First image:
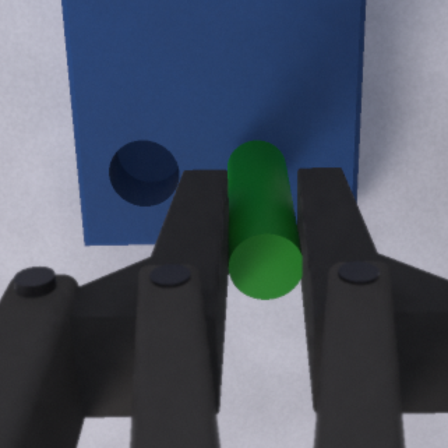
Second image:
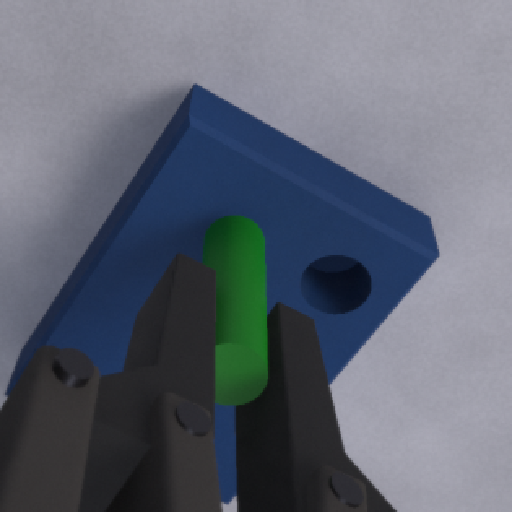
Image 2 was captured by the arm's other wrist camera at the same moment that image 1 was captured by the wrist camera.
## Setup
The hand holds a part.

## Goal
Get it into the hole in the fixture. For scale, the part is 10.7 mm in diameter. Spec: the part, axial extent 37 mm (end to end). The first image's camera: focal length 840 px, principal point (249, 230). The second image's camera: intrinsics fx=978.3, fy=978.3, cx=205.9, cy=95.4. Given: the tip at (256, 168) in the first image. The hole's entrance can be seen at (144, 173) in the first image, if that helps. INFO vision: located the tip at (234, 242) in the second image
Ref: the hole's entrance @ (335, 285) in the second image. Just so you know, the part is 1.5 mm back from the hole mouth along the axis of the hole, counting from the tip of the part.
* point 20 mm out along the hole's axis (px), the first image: (133, 215)
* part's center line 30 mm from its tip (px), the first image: (264, 245)
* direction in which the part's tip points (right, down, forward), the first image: [-0.03, -0.45, 0.89]
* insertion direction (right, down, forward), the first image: [-0.03, -0.40, 0.92]
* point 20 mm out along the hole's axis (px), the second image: (342, 358)
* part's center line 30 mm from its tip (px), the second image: (231, 345)
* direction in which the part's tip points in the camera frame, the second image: [0.04, -0.37, 0.93]
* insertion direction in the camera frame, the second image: [0.07, -0.41, 0.91]
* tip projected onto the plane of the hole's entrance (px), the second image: (234, 237)
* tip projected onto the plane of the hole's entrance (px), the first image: (256, 165)
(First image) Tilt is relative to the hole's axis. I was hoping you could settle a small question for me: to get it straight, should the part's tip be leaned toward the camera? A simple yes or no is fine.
No
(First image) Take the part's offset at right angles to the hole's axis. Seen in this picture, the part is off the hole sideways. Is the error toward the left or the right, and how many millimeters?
Toward the right, 20 mm
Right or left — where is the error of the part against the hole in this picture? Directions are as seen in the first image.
Right
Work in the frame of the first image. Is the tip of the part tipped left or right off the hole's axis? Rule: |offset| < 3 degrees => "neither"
neither
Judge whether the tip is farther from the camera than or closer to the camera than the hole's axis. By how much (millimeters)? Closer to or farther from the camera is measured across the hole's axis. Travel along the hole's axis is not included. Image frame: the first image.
closer, 4 mm
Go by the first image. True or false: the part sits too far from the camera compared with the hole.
False
